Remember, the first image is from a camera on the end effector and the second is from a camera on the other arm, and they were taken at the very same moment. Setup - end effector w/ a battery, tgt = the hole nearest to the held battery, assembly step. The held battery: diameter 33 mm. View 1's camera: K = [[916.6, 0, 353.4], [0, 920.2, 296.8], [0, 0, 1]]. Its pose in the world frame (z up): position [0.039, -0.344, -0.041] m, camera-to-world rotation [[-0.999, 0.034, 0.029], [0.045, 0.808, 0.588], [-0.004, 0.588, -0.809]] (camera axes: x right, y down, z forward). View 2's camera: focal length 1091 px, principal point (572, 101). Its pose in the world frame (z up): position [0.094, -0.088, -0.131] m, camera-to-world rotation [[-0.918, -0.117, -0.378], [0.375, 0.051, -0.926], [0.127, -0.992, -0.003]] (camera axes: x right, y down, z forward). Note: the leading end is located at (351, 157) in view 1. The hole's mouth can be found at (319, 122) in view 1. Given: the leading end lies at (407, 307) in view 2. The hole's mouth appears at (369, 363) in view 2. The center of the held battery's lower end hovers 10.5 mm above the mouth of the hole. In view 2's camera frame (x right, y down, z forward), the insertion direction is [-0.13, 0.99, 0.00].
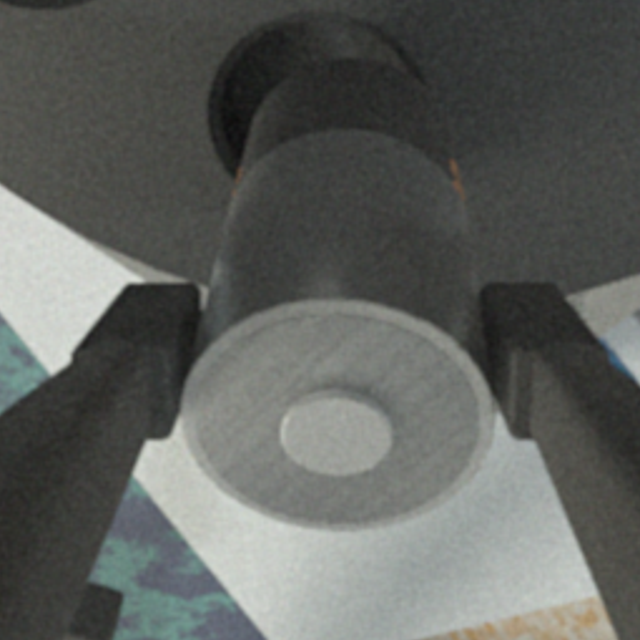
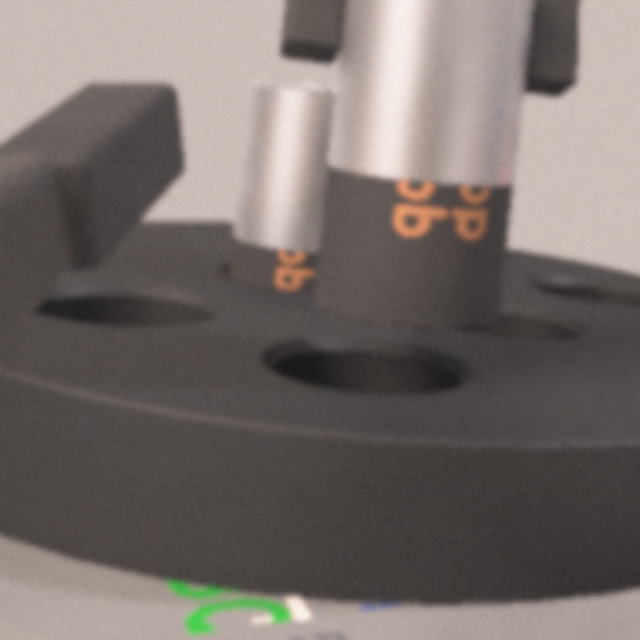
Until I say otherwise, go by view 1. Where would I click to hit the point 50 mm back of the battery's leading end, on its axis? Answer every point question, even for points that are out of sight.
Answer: (340, 361)
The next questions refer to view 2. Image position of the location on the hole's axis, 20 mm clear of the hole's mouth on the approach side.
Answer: (383, 251)
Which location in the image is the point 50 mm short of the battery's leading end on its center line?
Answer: (437, 28)
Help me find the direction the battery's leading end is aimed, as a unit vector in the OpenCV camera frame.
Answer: [-0.11, 0.99, 0.01]
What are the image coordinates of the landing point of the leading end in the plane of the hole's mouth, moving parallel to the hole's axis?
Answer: (400, 366)
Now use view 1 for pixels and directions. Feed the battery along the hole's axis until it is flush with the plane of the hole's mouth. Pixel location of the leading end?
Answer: (352, 128)
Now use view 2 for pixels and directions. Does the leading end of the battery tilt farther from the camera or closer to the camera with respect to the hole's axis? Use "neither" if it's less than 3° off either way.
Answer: neither
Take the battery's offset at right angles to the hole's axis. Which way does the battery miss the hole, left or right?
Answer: right
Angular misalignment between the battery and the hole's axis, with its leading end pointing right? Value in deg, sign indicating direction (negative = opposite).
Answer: 1
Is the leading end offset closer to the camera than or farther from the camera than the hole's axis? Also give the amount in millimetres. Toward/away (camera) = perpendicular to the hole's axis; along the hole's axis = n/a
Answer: Farther, 0.1 mm
